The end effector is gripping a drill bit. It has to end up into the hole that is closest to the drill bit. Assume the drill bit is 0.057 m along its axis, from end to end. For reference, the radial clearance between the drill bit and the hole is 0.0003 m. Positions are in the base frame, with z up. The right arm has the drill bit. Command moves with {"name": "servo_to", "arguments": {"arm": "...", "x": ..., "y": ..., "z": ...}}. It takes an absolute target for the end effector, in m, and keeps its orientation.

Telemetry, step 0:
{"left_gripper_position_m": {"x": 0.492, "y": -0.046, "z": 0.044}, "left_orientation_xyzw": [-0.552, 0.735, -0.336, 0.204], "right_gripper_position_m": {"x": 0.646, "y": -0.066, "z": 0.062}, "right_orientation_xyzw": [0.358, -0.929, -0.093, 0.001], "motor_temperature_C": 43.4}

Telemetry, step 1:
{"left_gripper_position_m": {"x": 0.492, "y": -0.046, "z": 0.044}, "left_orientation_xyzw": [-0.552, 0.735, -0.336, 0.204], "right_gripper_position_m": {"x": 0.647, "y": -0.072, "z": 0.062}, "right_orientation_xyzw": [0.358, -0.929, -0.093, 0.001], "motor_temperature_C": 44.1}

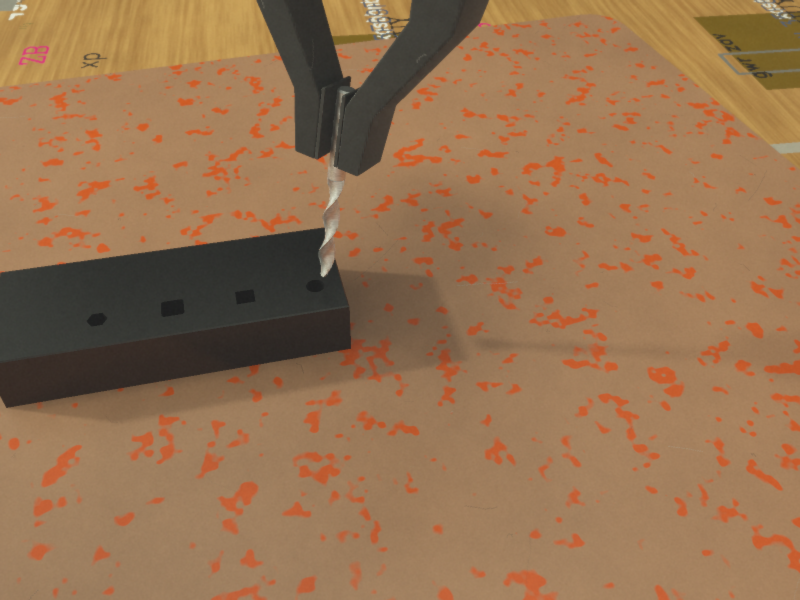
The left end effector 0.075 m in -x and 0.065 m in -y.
{"name": "servo_to", "arguments": {"arm": "left", "x": 0.417, "y": -0.111, "z": 0.044}}
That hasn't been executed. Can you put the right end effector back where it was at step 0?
{"name": "servo_to", "arguments": {"arm": "right", "x": 0.646, "y": -0.066, "z": 0.062}}
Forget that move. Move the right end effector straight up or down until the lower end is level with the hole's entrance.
{"name": "servo_to", "arguments": {"arm": "right", "x": 0.647, "y": -0.072, "z": 0.056}}
